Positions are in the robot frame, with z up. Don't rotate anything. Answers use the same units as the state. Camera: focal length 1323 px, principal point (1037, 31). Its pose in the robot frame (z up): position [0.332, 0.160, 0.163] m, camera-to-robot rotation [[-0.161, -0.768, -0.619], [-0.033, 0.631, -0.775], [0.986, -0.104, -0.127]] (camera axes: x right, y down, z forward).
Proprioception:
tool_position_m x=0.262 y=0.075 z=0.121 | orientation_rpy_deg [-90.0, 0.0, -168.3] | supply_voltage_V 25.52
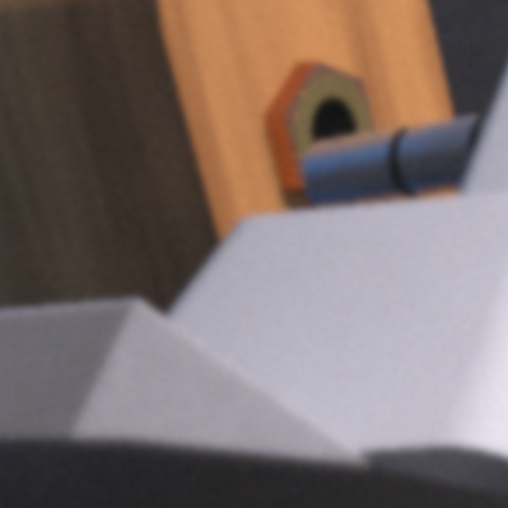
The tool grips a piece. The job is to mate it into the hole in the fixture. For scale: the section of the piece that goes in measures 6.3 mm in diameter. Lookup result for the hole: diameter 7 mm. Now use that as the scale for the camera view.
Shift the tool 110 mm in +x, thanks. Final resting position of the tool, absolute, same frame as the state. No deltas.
x=0.372 y=0.075 z=0.121
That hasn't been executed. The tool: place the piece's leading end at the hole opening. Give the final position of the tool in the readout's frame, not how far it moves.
x=0.257 y=0.063 z=0.114
